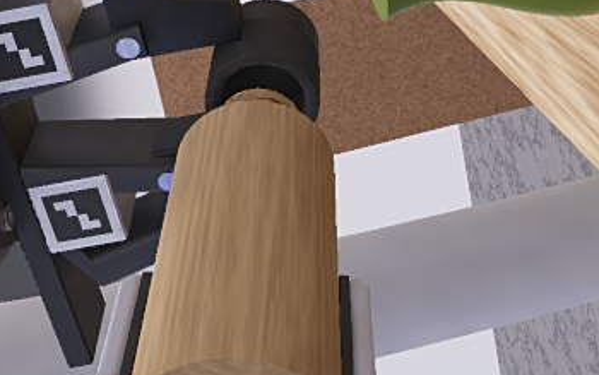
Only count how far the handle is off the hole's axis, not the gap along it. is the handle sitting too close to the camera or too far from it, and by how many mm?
too close to the camera, 2.6 mm
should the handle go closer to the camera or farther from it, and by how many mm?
farther from the camera, 2.6 mm
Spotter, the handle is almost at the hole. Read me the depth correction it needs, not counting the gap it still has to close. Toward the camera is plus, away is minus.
-2.6 mm
